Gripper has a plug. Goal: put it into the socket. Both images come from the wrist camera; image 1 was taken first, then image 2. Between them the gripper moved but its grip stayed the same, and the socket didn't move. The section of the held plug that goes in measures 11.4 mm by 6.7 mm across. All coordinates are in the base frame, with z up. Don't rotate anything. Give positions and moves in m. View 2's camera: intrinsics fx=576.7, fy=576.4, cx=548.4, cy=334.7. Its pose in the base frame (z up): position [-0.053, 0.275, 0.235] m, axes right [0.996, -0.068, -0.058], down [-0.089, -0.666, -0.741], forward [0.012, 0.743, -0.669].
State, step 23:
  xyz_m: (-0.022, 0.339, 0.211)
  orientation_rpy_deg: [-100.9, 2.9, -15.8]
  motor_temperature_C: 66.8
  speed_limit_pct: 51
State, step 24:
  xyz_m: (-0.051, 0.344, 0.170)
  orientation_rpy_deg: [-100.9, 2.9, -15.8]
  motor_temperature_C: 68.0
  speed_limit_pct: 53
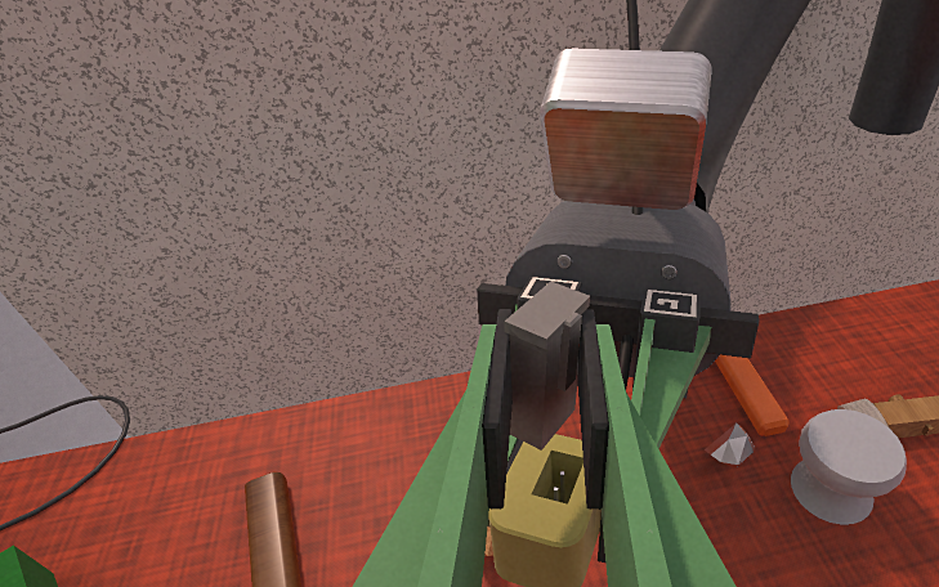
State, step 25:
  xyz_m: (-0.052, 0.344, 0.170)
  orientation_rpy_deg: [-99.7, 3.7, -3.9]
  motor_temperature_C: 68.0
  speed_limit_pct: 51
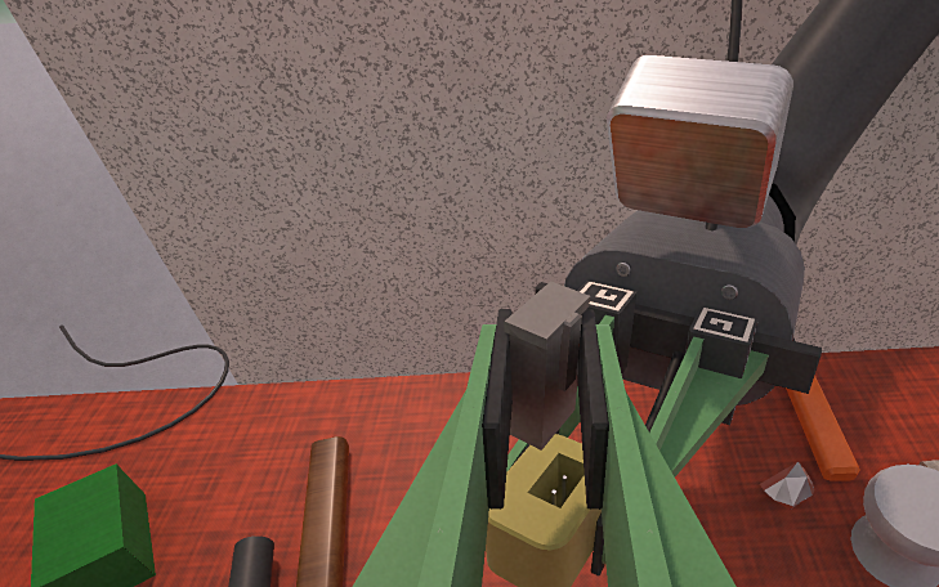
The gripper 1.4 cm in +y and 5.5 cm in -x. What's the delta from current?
(-0.055, 0.014, 0.000)
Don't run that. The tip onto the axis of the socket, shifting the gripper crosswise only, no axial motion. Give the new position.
(-0.049, 0.345, 0.170)
